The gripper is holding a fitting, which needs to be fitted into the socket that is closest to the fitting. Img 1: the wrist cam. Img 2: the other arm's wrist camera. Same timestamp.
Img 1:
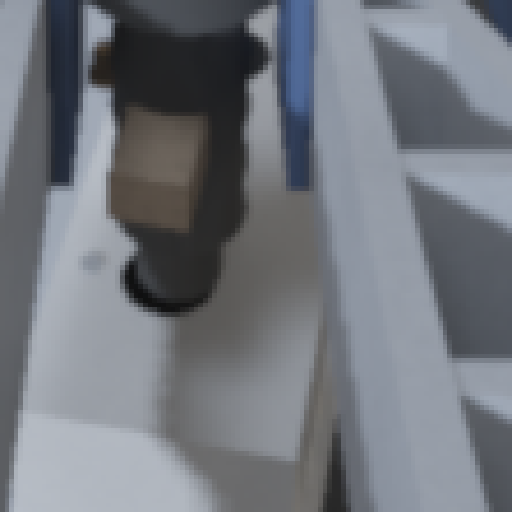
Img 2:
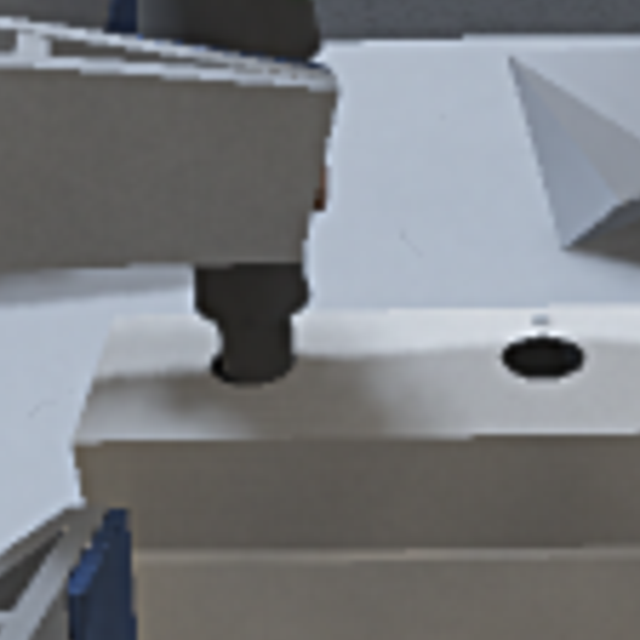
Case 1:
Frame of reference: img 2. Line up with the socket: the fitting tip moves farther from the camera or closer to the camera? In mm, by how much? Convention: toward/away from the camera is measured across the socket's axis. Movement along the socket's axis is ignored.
Farther, 1.0 mm
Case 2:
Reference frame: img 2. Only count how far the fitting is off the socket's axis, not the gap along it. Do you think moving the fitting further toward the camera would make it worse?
Yes
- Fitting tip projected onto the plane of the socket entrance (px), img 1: (179, 270)
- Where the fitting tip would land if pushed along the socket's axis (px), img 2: (259, 366)
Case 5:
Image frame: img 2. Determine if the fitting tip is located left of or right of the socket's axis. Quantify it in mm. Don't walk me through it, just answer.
Right, 0.9 mm
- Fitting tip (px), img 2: (259, 365)
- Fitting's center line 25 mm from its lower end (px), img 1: (180, 55)
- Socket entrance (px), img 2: (250, 362)
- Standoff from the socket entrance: 0.2 mm
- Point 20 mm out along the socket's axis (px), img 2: (232, 189)
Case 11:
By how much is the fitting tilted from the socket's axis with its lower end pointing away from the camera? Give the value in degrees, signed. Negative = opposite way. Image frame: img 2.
0
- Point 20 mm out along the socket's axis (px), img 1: (168, 109)
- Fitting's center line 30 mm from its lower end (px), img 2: (232, 97)
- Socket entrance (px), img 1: (168, 277)
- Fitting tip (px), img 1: (179, 269)
